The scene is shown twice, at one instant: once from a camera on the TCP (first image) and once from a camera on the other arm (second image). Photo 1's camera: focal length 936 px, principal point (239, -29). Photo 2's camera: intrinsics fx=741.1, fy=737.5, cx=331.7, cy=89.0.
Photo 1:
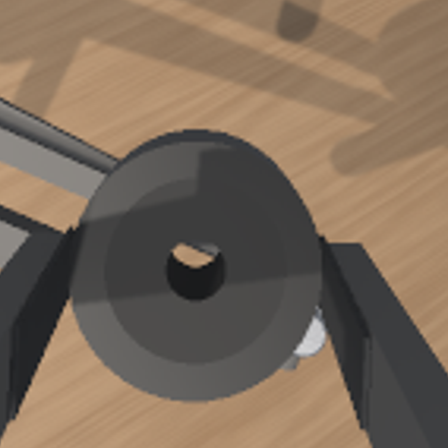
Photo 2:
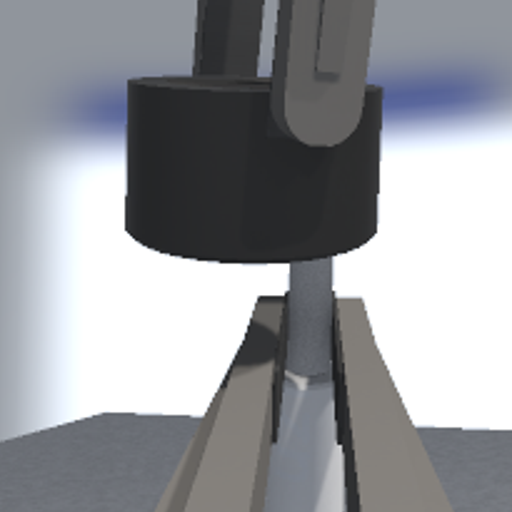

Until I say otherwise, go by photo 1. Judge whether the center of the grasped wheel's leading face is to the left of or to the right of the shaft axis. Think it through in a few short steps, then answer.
Leading end at (195, 239), shaft at (304, 334)
Gap along the axis ≈ 8.4 mm
Pushed straight on, it lands at (196, 229)
Its miss has a component of 108.4 px to the left
Scale that way ≈ 6.18 px/mm
Offset = 108.4 / 6.18 = 17.5 mm
Final answer: Left
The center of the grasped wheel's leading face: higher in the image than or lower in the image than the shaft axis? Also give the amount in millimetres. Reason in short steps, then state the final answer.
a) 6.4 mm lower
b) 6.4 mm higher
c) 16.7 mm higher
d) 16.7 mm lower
Leading end at (195, 239), shaft at (304, 334)
Gap along the axis ≈ 8.4 mm
Pushed straight on, it lands at (196, 229)
Its miss has a component of 105.9 px toward the top of the picture
Scale that way ≈ 6.36 px/mm
Offset = 105.9 / 6.36 = 16.7 mm
Final answer: c
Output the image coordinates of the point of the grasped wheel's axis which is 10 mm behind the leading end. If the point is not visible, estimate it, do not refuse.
(196, 253)
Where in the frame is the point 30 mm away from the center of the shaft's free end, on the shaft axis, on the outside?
(329, 401)
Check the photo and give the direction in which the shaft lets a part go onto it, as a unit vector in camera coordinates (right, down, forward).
[-0.04, 0.10, 0.99]
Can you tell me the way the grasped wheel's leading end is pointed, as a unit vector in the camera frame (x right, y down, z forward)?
[-0.05, 0.08, 1.00]
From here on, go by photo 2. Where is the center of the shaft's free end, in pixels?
(311, 242)
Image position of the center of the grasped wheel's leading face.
(253, 228)
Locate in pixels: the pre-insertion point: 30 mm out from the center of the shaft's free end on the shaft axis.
(316, 64)
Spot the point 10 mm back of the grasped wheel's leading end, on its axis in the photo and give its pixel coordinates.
(255, 156)
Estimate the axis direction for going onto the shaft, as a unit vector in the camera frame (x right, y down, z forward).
[-0.03, 1.00, 0.08]
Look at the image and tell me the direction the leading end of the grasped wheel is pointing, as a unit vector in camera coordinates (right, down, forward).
[-0.04, 1.00, 0.06]
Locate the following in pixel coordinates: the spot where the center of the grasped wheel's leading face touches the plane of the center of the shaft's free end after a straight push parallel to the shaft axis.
(252, 288)
